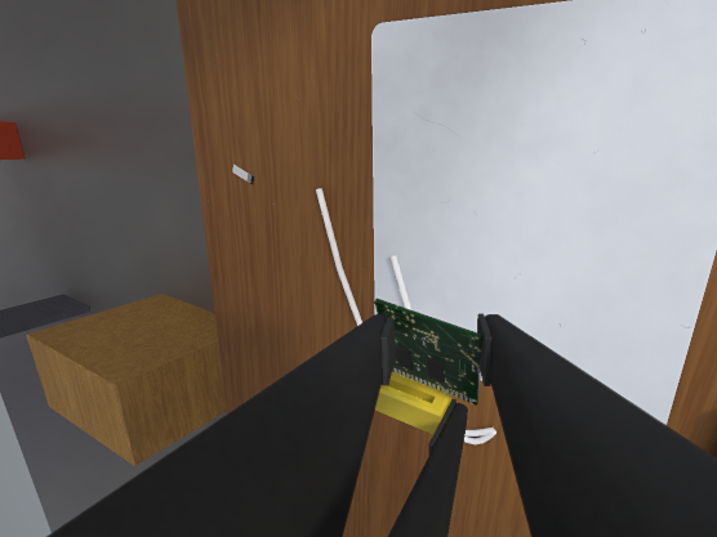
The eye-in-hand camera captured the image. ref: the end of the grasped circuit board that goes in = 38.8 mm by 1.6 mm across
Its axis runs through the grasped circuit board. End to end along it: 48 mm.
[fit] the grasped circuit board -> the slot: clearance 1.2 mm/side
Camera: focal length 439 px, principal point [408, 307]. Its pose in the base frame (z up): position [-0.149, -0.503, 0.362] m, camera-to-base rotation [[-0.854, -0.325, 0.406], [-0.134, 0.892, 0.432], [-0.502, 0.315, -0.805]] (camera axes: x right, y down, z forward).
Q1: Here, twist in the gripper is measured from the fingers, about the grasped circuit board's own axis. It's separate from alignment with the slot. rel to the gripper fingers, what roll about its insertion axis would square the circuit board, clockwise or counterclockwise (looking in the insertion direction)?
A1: counterclockwise
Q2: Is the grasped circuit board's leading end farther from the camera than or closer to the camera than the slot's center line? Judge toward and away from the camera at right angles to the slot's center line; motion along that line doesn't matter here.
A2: Closer
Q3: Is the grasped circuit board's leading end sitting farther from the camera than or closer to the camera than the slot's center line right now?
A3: Closer
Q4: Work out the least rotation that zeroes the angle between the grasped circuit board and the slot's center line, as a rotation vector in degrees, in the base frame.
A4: [9, 1, 2]
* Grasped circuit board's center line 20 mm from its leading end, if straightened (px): [433, 354]
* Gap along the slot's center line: 10.5 mm
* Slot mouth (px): [392, 383]
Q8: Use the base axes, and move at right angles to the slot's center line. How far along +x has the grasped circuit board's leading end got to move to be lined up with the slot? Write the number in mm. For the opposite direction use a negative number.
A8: +20.9
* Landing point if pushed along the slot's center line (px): [434, 401]
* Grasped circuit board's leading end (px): [433, 386]
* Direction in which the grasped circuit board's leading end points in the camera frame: [0.10, 0.61, 0.78]
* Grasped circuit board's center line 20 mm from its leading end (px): [431, 361]
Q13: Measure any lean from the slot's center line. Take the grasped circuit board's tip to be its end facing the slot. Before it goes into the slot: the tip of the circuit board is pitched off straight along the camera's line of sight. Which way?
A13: Away from the lens
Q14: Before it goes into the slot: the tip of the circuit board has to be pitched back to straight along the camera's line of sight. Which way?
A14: Toward the lens
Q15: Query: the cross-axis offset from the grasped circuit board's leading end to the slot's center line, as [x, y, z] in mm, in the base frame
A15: [20.9, 0.3, 0.9]
